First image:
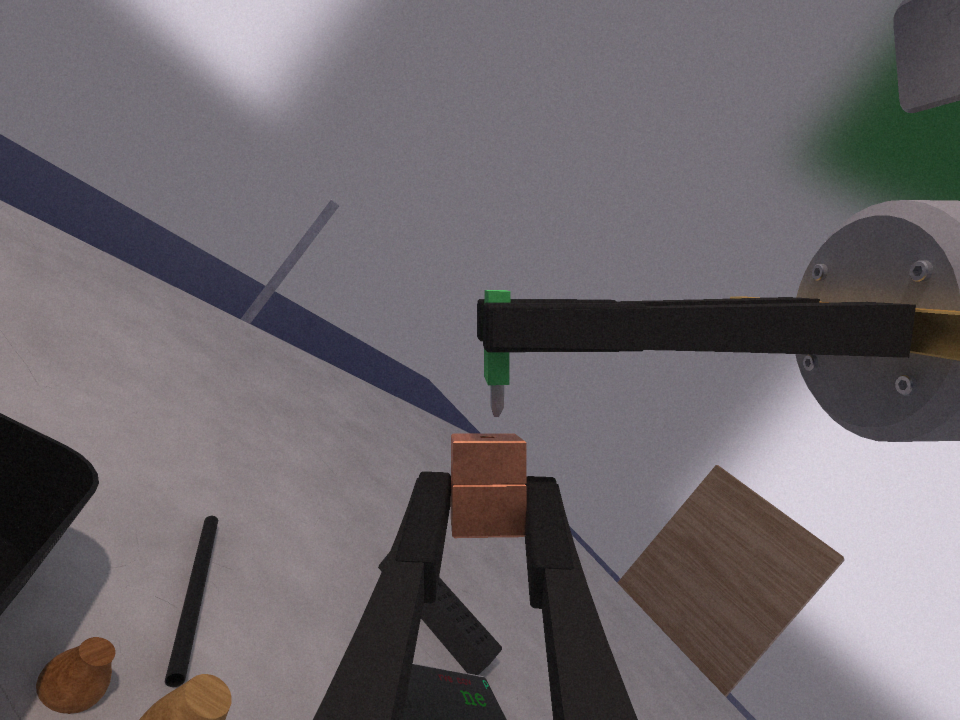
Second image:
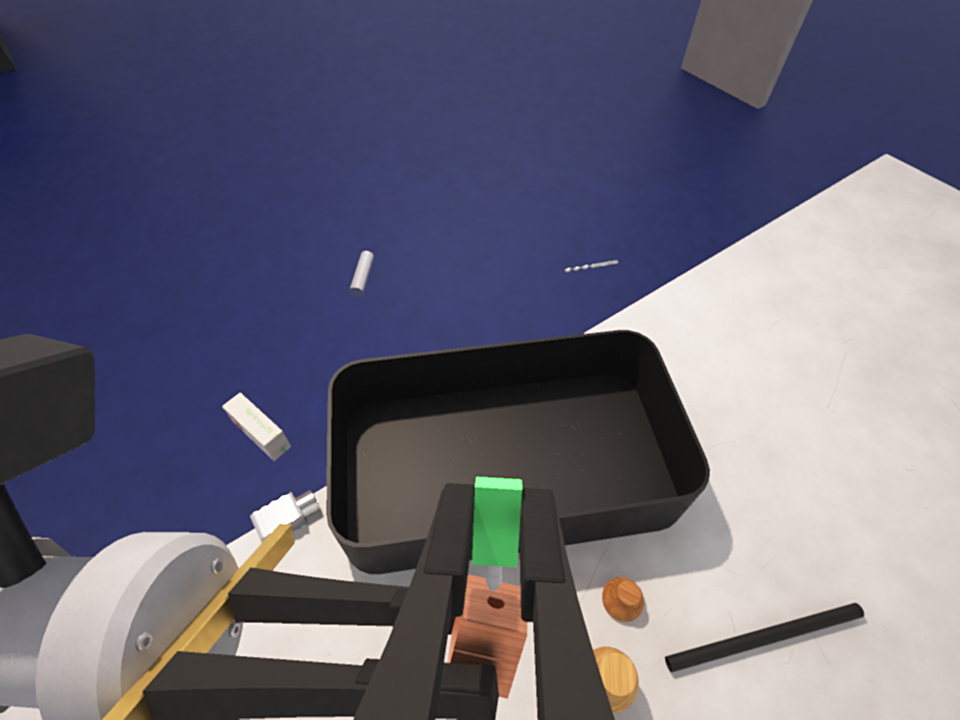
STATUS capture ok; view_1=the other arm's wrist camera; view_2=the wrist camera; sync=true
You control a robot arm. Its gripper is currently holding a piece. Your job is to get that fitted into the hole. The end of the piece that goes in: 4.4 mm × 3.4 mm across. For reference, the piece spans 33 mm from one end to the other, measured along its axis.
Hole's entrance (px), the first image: [486, 437]
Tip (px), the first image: [495, 416]
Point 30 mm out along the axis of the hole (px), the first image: [487, 324]
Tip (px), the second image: [493, 589]
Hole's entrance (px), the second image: [495, 601]
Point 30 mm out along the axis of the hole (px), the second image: [521, 512]
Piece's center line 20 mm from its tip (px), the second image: [496, 526]
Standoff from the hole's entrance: 5.7 mm
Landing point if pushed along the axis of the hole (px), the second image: [488, 605]
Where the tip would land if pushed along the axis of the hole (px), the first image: [495, 437]
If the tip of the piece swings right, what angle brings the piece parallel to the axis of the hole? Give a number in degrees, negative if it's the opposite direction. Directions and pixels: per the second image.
-11
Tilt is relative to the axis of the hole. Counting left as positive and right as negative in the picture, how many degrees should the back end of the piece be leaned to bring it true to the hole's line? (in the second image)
-11°
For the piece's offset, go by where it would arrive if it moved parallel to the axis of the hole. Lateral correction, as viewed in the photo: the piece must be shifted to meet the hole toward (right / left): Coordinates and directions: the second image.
Right
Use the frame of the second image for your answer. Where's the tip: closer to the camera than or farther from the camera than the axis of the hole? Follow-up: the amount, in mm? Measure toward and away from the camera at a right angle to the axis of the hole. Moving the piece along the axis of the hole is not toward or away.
2.5 mm closer
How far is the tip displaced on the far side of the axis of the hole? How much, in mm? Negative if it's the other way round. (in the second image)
-2.5
